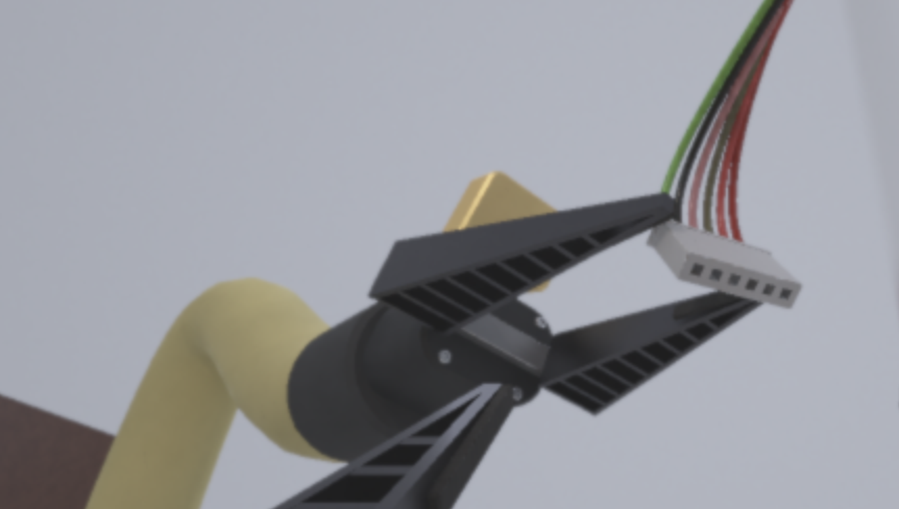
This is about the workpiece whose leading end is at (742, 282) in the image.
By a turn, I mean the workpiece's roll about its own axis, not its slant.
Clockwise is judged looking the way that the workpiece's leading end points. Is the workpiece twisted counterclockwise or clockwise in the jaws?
Clockwise
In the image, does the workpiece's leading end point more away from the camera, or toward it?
Toward
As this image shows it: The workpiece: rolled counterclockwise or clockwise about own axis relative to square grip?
Counterclockwise
